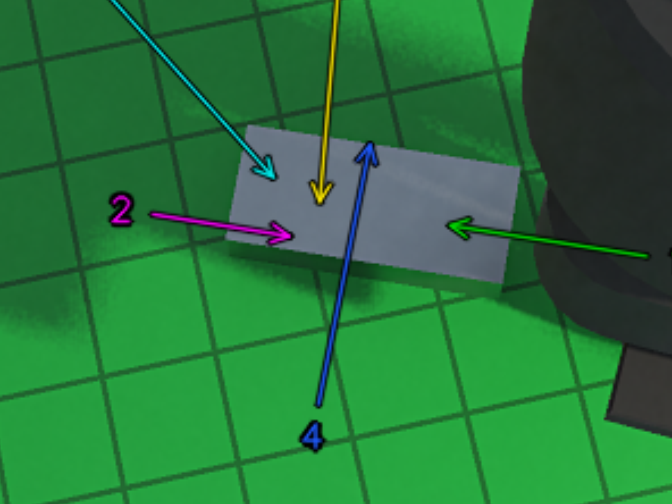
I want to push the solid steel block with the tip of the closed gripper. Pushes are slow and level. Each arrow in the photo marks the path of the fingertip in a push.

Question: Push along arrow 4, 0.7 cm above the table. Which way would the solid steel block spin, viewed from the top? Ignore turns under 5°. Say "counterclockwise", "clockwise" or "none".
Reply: clockwise
